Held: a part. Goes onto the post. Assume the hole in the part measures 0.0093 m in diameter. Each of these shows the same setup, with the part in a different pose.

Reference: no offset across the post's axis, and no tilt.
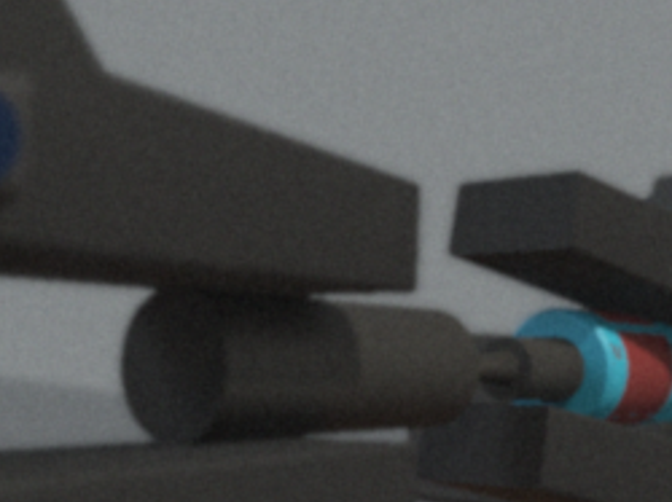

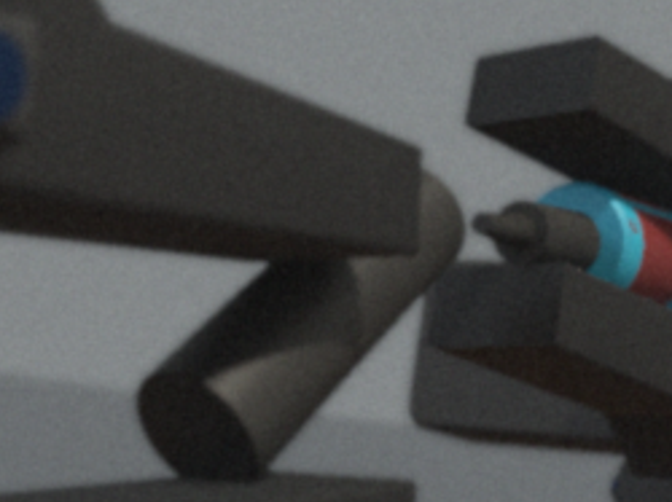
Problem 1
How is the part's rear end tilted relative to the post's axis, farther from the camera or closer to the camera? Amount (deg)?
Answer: Closer, 9°
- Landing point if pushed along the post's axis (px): [459, 226]
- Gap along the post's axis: 8.6 mm

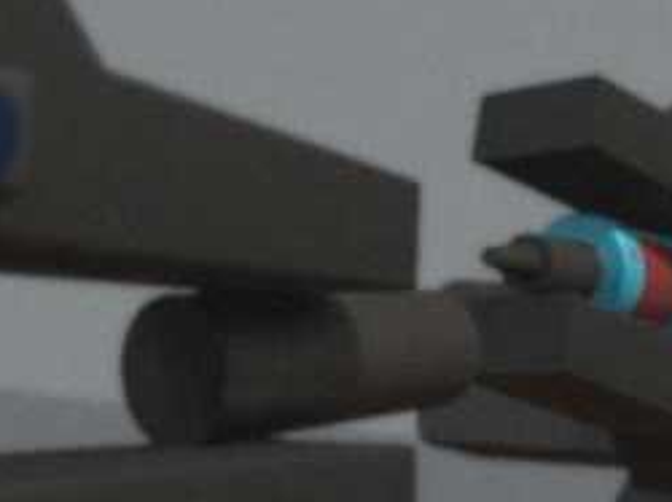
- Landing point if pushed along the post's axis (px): [490, 350]
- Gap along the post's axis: 11.8 mm

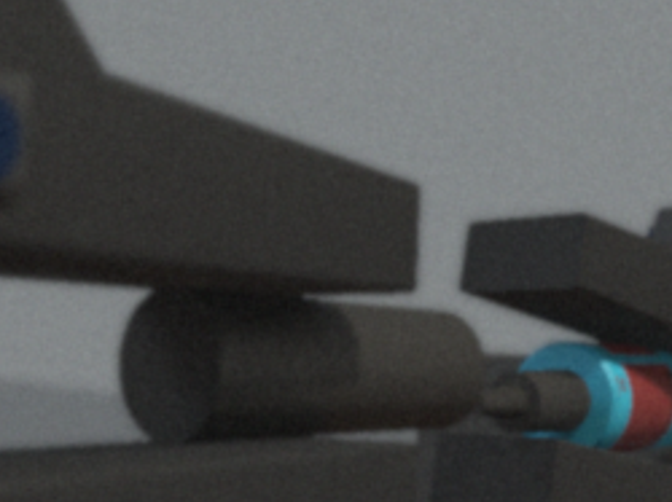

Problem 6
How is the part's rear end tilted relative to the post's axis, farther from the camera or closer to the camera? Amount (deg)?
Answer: Farther, 2°
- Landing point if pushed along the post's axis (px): [497, 370]
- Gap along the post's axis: 12.0 mm

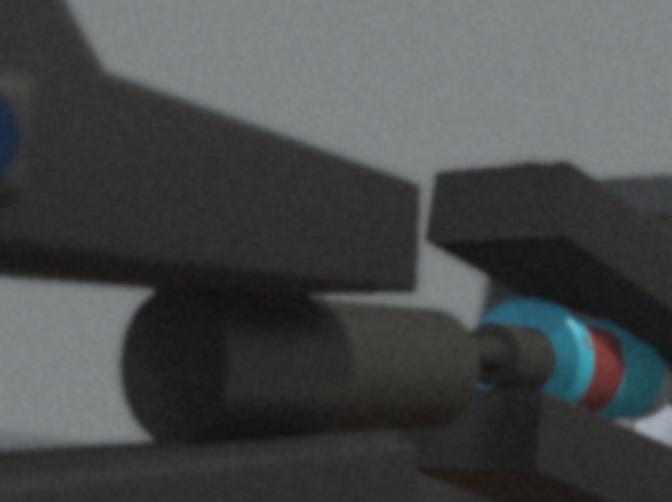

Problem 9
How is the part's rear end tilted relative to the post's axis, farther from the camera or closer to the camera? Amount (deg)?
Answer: Farther, 10°
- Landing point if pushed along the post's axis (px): [454, 370]
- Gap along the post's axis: 6.5 mm

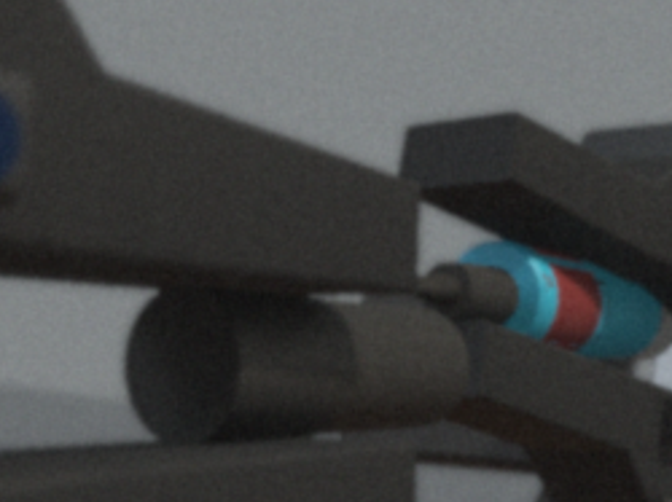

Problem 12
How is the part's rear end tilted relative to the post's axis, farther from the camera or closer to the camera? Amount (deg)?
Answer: 0°
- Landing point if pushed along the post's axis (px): [486, 368]
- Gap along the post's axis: 15.3 mm
